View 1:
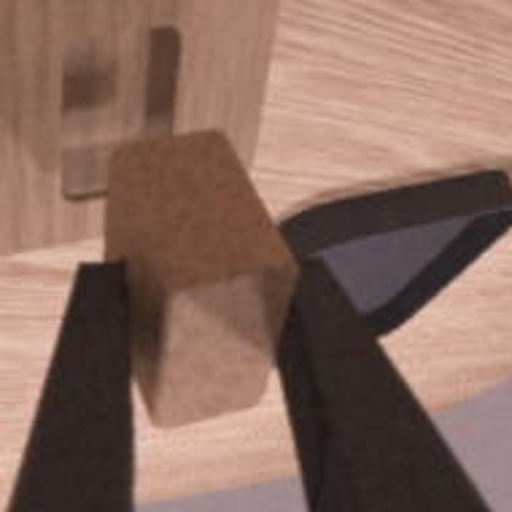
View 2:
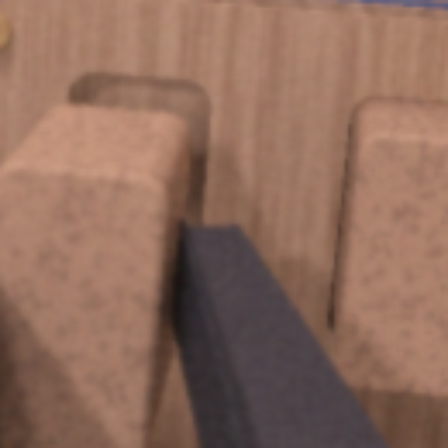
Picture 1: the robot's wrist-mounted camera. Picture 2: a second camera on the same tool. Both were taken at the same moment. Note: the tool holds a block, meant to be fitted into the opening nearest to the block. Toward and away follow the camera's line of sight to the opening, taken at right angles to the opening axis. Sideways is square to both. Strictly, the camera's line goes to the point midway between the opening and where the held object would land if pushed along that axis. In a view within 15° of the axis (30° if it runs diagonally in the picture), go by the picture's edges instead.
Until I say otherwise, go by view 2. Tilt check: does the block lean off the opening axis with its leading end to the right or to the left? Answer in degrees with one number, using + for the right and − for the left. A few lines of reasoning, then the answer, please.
Leading end at [110, 242]
20 mm back along its center line: [81, 303]
If it were straight, that would be at [81, 303]
The difference has a component of 0.0 px to the left
At about 9.5 px/mm, that's 0.0 / 9.5 = 0.0 mm
Its tail end leans asin(0.0 / 20) = 0° that way
=> 0
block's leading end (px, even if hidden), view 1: [159, 216]
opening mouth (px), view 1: [119, 119]
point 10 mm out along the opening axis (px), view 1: [138, 161]
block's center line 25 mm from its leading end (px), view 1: [219, 349]
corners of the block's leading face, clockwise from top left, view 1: [111, 146], [222, 126], [200, 275], [103, 295]
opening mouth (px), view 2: [133, 202]
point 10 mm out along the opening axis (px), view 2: [122, 226]
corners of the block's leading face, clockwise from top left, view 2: [49, 106], [187, 118], [167, 370], [38, 355]
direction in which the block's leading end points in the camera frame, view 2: [0.27, -0.21, 0.94]
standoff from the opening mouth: 20.4 mm
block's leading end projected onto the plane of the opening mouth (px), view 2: [133, 192]
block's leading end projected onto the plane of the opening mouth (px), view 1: [118, 126]
